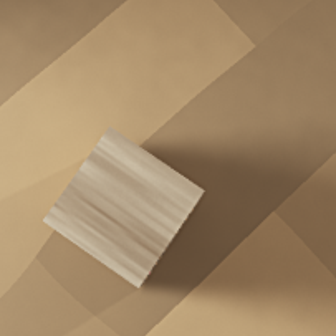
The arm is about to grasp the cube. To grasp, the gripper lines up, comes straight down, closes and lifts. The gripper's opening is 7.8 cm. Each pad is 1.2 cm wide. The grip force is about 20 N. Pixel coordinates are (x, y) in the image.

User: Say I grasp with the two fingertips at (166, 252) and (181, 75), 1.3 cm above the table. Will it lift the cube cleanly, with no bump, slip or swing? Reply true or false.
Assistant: false
